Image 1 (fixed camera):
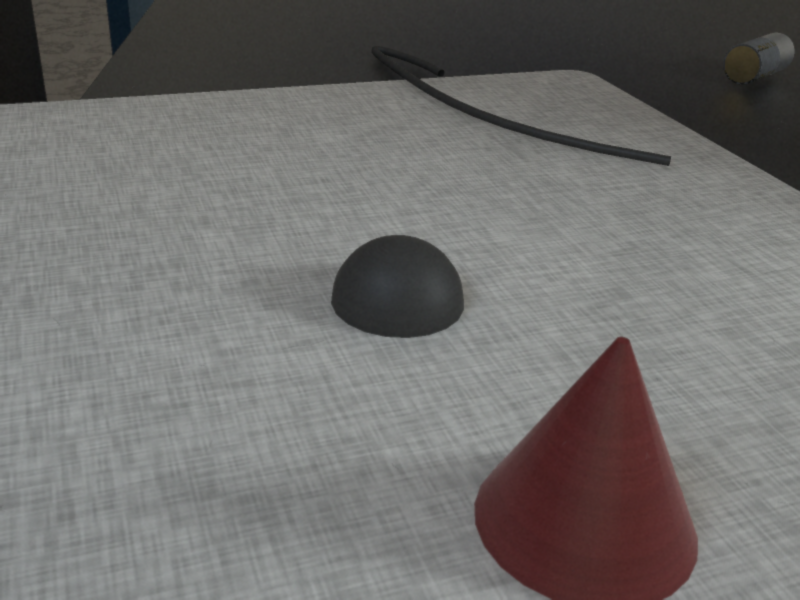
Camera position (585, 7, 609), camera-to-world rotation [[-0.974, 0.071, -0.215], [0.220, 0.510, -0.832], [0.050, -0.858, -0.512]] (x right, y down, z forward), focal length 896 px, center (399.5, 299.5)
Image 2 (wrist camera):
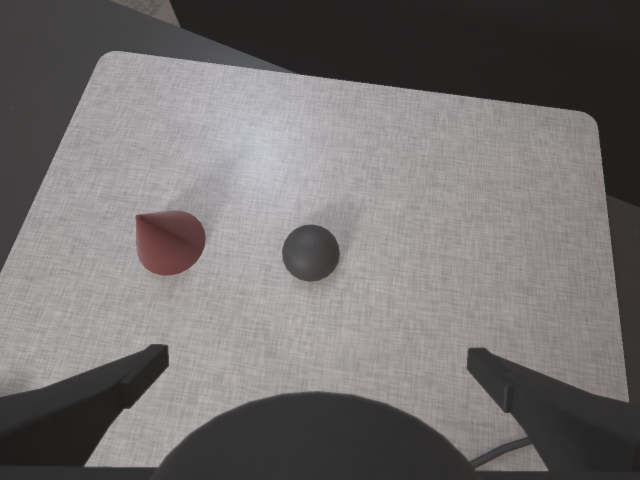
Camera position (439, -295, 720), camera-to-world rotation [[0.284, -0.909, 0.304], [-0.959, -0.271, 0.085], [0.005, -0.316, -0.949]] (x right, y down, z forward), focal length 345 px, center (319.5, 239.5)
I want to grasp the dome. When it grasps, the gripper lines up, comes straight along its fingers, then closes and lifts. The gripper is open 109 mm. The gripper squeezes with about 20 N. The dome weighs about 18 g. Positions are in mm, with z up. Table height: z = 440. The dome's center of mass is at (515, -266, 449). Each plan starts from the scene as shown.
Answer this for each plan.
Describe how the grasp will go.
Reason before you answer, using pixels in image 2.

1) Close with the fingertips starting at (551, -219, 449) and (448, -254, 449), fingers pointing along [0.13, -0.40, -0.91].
Open fingertips: (270, 197) and (269, 327)
Their height above the table: 9 mm
Way in: clear.
Between the pads: nothing. They close 14 mm to the side of it.
Answer: The fingers miss it, and close on air.

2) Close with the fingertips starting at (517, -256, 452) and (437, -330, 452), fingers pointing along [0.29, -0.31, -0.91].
Open fingertips: (299, 243) and (363, 371)
Their height above the table: 12 mm
Way in: a finger hits the dome at (295, 240).
Answer: A finger hits the dome on the way in.
